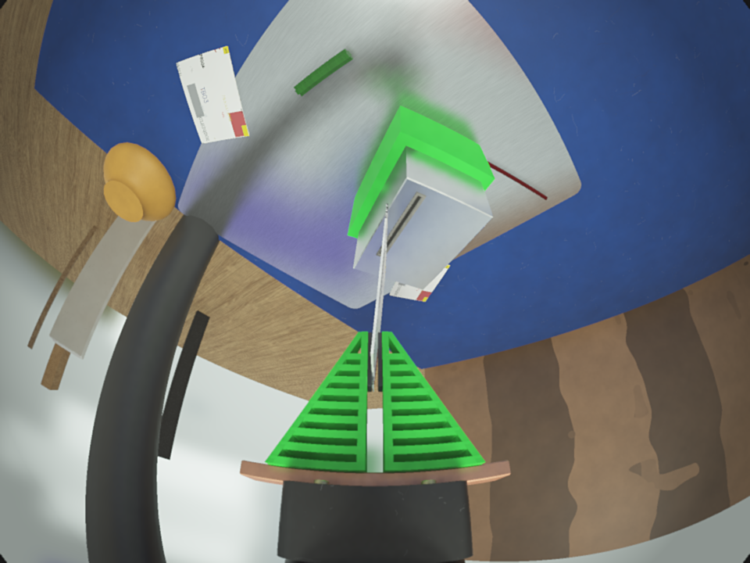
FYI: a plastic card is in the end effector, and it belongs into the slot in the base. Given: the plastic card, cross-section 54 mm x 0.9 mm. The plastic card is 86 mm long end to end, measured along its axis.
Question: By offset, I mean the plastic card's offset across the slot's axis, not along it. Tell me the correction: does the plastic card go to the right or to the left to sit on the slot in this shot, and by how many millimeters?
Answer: To the right, 7.4 millimeters
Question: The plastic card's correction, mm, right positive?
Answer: 7.4 mm
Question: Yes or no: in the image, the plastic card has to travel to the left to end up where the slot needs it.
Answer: No
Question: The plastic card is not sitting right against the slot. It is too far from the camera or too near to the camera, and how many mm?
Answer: Too far from the camera, by 2.0 mm.
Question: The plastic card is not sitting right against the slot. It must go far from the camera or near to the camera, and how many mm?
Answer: Near to the camera, by 2.0 mm.
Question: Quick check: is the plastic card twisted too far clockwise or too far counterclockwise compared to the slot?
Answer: counterclockwise
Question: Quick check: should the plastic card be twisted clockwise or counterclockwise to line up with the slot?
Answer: clockwise
